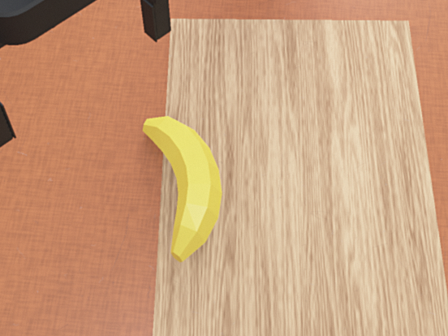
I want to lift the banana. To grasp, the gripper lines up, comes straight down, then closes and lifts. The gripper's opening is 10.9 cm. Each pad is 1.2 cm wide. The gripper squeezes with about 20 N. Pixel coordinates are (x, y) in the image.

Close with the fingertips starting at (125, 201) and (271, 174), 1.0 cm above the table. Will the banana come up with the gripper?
Yes.
